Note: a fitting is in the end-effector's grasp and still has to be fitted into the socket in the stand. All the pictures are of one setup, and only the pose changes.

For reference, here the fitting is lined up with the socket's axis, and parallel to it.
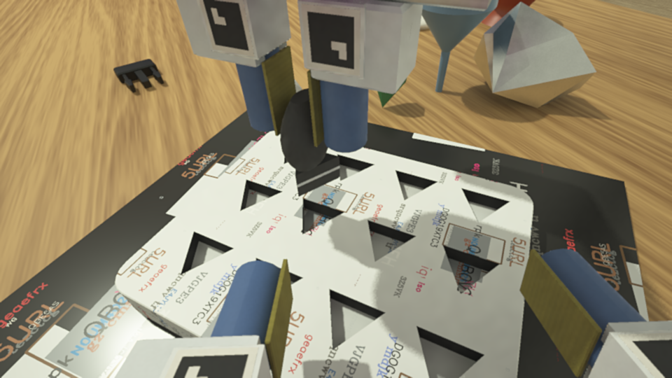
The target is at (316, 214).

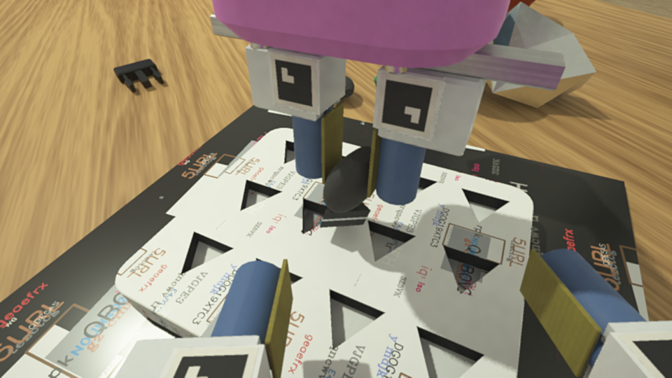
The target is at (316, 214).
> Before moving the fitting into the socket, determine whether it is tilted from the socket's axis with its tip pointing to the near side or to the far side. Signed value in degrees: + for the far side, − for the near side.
8

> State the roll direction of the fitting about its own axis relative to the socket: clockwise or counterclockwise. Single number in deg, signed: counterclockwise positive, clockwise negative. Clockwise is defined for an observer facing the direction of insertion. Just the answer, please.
-20

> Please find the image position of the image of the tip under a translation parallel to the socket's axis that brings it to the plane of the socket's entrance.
(339, 223)

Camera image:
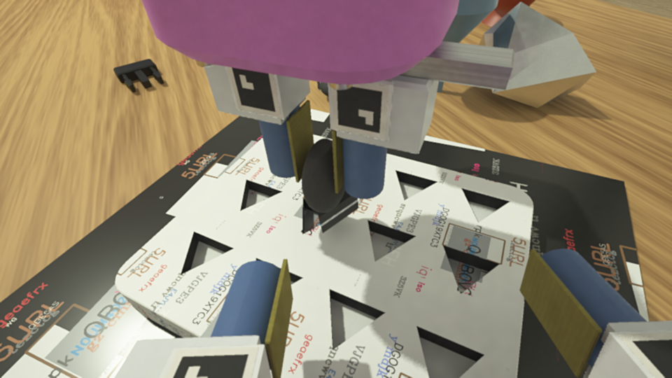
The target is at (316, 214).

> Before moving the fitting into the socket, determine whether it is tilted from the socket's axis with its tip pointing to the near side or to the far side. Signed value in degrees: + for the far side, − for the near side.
5

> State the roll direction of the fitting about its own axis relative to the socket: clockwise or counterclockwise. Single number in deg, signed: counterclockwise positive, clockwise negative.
3

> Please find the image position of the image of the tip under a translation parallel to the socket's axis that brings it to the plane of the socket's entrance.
(333, 221)

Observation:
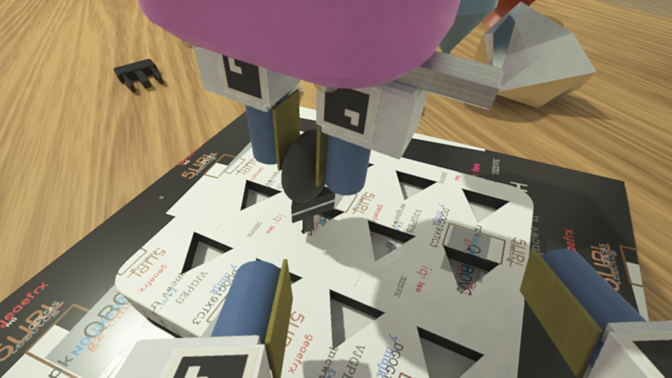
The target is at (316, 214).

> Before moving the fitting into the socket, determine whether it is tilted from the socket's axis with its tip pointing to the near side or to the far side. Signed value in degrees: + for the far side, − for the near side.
4

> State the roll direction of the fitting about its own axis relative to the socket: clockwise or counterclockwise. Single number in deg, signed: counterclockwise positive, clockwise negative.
-6

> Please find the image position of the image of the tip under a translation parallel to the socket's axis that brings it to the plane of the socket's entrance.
(309, 219)

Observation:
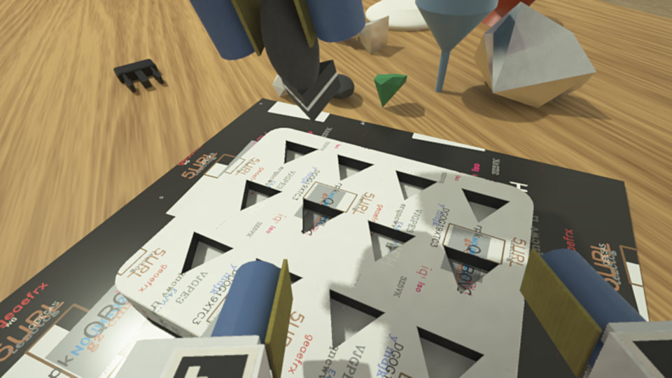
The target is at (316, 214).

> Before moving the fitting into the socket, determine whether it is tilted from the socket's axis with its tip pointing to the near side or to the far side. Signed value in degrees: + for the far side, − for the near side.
6

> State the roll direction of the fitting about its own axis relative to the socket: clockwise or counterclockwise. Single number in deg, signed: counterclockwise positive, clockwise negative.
25

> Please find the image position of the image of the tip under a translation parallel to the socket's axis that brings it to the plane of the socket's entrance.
(324, 207)

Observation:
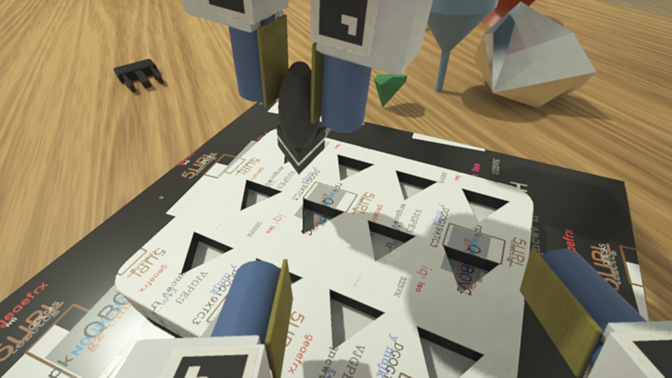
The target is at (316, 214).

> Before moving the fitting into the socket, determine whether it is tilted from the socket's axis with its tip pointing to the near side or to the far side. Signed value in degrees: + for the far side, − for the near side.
3

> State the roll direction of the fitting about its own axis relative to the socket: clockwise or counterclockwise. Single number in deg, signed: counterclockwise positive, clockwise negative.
27

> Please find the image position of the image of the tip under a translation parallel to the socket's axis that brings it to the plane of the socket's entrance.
(307, 205)

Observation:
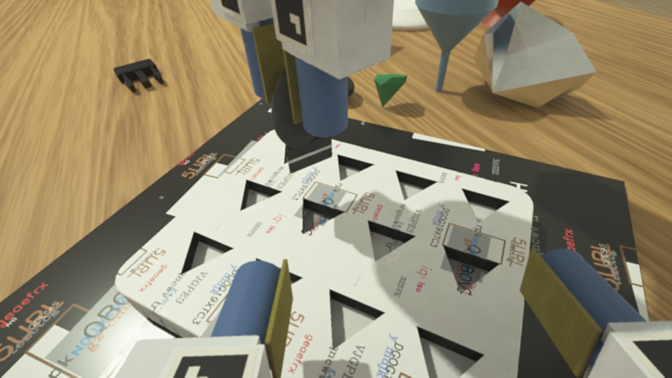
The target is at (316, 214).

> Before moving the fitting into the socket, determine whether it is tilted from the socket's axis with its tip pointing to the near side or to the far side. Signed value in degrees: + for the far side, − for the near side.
0

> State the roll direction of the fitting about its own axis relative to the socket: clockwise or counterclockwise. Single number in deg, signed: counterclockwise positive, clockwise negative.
-2

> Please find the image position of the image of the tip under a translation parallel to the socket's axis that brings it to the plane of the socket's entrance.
(311, 204)
